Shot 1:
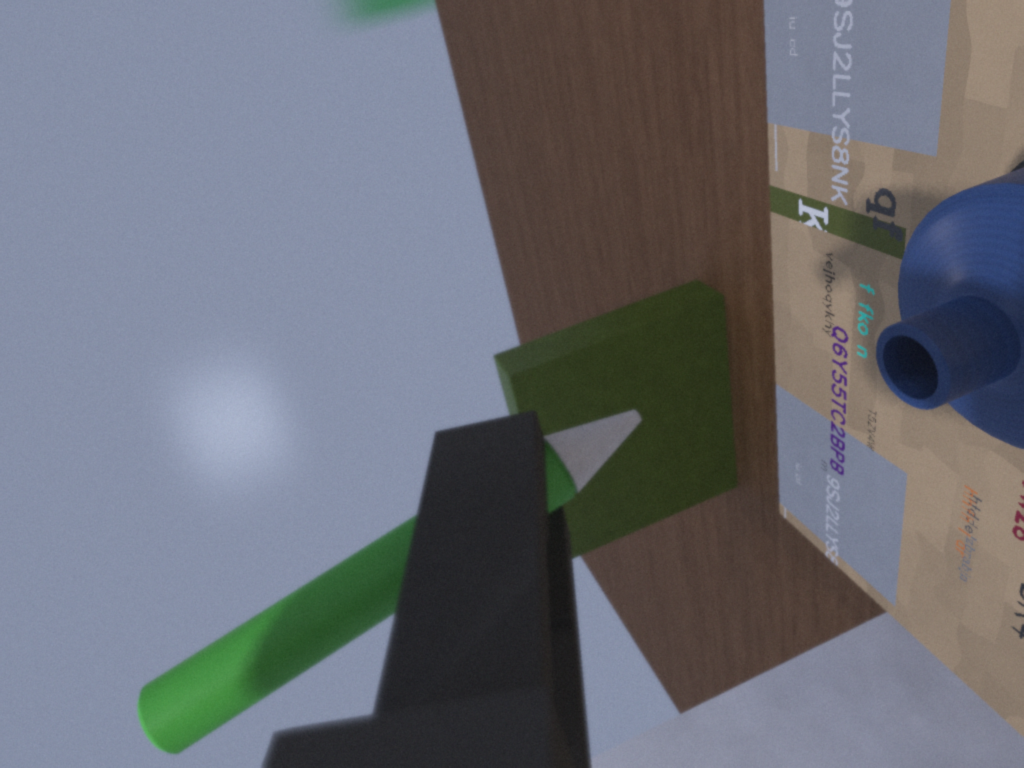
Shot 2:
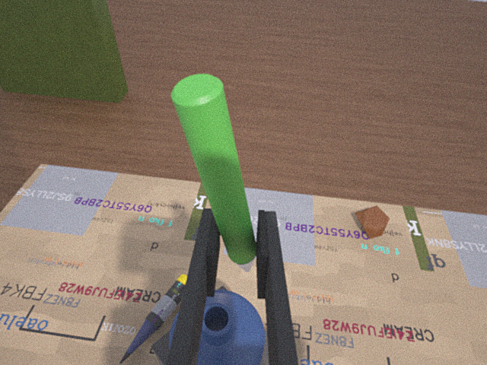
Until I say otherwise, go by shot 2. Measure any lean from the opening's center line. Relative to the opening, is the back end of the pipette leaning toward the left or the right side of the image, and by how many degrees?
Toward the left side, 10 degrees
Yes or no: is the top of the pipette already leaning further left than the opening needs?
yes
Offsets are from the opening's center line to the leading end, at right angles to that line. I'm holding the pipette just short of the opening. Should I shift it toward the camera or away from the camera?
I should shift it away from the camera.
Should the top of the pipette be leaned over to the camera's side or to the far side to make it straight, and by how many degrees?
To the far side, 3 degrees.
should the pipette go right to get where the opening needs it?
no
